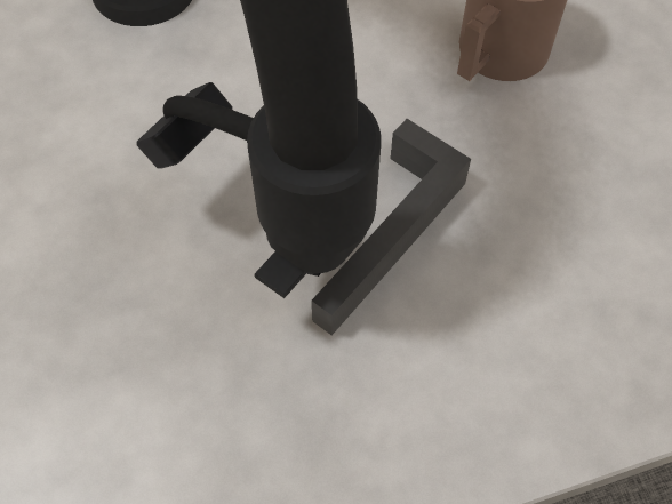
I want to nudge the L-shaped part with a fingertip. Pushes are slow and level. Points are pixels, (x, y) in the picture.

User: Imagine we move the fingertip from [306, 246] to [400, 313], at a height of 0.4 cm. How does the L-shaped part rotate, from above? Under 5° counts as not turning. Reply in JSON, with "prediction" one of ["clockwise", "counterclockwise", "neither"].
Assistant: {"prediction": "counterclockwise"}

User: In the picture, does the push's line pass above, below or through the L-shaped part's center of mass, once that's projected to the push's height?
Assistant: Below it

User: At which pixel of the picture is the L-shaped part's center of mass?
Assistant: [399, 220]
